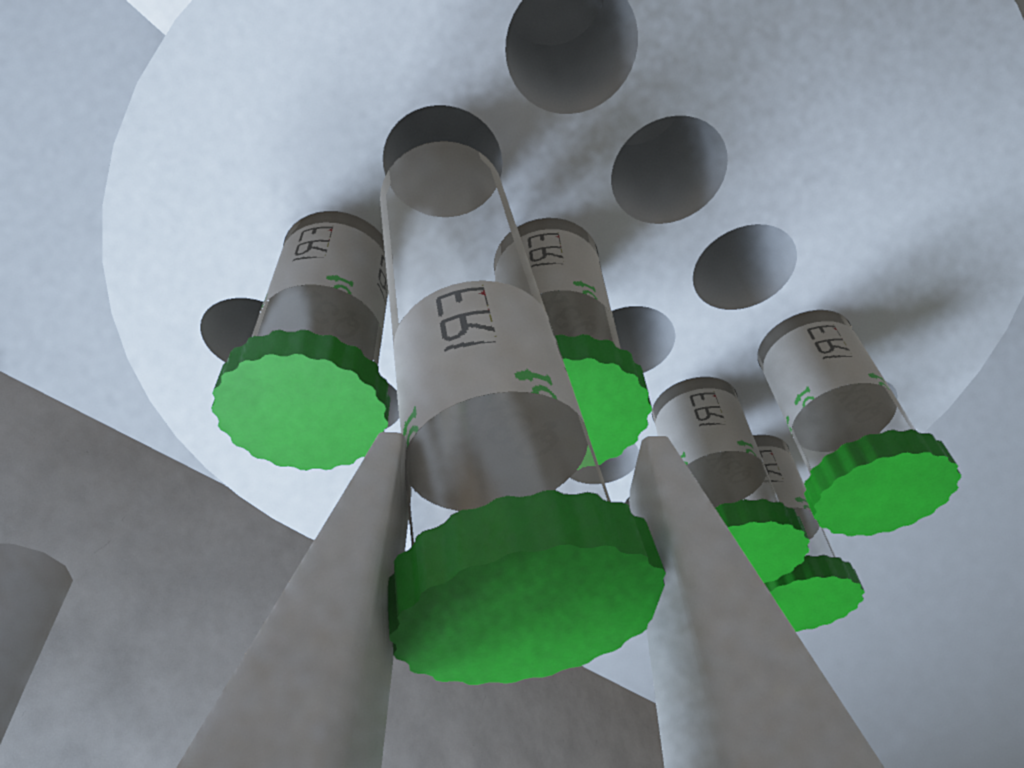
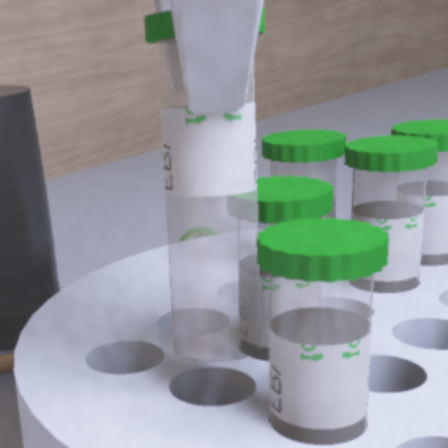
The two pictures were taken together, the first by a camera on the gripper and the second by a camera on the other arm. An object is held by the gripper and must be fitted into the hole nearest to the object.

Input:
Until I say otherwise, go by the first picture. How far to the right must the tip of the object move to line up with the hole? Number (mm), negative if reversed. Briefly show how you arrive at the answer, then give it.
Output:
Tip at [442, 198], hole at [442, 164]
Gap along the axis ≈ 12.9 mm
Pushed straight in, it lands at [443, 172]
Its miss has a component of 0.9 px to the right
Scale that way ≈ 4.11 px/mm
Offset = 0.9 / 4.11 = 0.2 mm
So: -0.2

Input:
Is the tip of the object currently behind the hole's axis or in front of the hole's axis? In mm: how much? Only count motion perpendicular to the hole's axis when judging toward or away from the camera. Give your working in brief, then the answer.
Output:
The first picture: tip at [442, 198], hole at [442, 164]
The second picture: tip at [217, 349], hole at [212, 385]
Let g be the gap along the axis, d the offset away from the first picture's camera, and s the offset to the right in the first picture
s ≈ 0.2 mm
In the first picture it looks 7.5 mm out along the axis: 0.45 g + 0.89 d = 7.5
In the second picture it looks 11.7 mm out along the axis: 0.89 g + 0.03 d + 0.45 s = 11.7
Solving: g = 13.0 mm, d = 1.9 mm
So: behind, 1.9 mm

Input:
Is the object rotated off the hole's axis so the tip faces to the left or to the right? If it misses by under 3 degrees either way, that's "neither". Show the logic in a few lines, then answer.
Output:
Tip at [442, 198]
50 mm back along its center line: [472, 338]
If it were straight, that would be at [435, 337]
The difference has a component of 36.8 px to the right
At about 5.54 px/mm, that's 36.8 / 5.54 = 6.6 mm
Its back end leans asin(6.6 / 50) = 8° that way, so its tip points to the left
So: left

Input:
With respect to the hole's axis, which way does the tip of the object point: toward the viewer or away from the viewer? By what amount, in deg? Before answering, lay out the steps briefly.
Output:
Tip at [442, 198]
50 mm back along its center line: [472, 338]
If it were straight, that would be at [435, 337]
The difference has a component of 0.2 px toward the viewer
At about 4.21 px/mm, that's 0.2 / 4.21 = 0.0 mm
Its back end leans asin(0.0 / 50) = 0° that way
So: 0 degrees
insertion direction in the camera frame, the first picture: [-0.05, -0.70, 0.71]
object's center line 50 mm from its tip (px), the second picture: [211, 197]
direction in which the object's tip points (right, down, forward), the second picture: [0.07, 0.97, 0.25]
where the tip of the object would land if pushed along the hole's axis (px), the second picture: [218, 385]

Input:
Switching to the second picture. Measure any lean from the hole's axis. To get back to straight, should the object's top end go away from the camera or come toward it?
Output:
Toward

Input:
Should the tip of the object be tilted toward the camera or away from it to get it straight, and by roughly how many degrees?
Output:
Away from the camera, 8°
